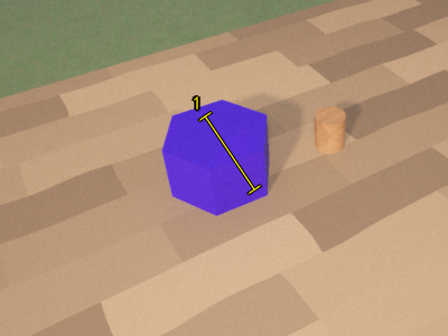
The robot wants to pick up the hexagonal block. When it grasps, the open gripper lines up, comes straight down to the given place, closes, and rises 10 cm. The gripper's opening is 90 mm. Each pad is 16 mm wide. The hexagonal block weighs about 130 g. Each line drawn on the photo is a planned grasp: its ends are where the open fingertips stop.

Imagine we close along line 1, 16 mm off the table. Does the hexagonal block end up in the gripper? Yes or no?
Yes
